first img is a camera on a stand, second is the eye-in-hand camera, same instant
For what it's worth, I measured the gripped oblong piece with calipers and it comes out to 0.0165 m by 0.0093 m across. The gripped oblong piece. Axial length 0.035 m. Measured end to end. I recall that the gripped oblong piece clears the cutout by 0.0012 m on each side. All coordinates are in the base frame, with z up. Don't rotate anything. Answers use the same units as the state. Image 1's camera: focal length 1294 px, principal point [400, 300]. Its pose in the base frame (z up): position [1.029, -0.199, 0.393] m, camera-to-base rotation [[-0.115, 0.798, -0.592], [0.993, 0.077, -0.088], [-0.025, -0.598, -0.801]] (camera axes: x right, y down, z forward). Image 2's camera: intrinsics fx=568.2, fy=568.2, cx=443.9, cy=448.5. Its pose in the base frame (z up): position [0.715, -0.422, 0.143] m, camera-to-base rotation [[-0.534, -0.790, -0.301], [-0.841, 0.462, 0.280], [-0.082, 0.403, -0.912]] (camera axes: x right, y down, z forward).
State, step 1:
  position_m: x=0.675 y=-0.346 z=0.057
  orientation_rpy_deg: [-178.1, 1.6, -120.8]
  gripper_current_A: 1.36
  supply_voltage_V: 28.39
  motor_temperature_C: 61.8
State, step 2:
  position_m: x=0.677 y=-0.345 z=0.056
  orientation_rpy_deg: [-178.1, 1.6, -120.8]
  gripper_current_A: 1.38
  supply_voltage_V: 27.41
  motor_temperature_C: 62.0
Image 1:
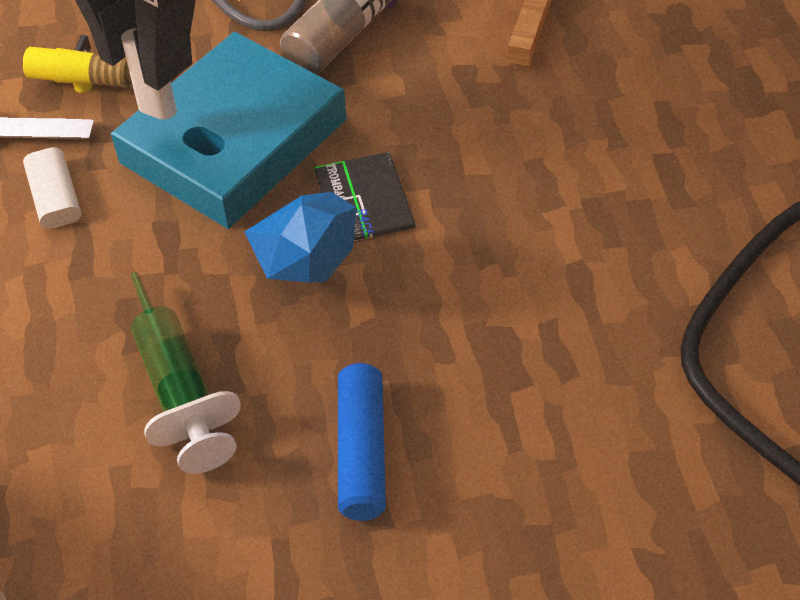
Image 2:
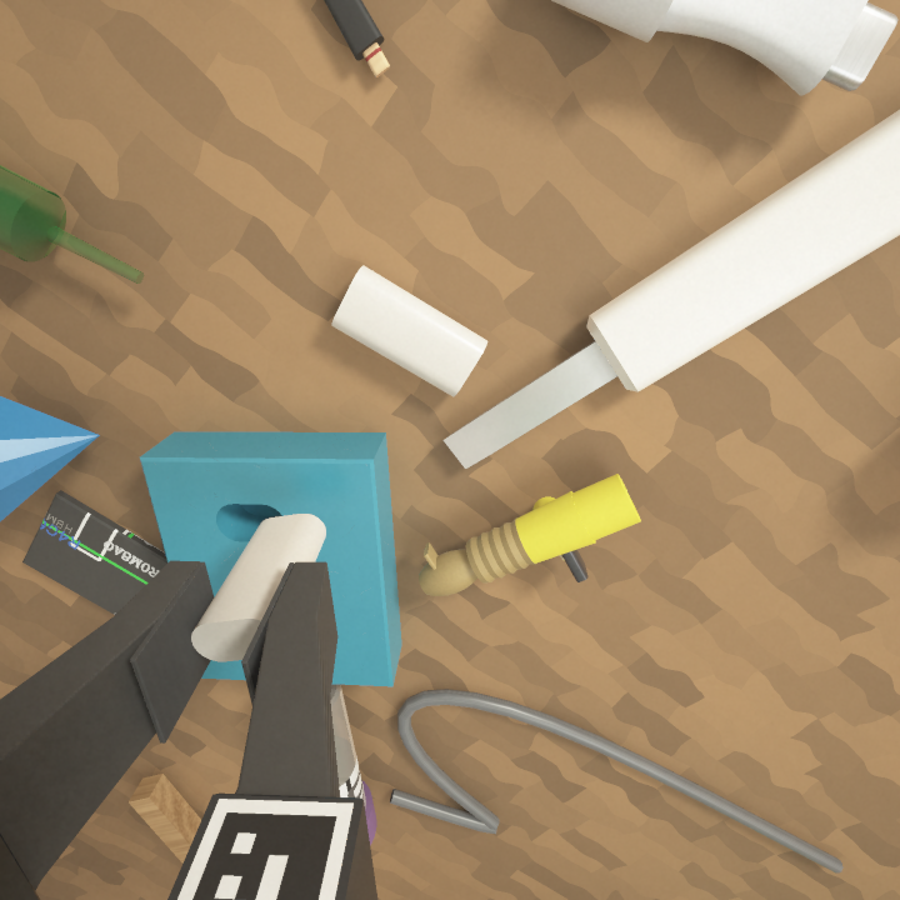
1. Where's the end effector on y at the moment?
-0.345 m

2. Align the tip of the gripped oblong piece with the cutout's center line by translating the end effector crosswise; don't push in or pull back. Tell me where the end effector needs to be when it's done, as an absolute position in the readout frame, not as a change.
x=0.680 y=-0.328 z=0.056

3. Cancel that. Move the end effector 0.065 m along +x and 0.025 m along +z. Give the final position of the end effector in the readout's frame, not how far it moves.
x=0.742 y=-0.345 z=0.081
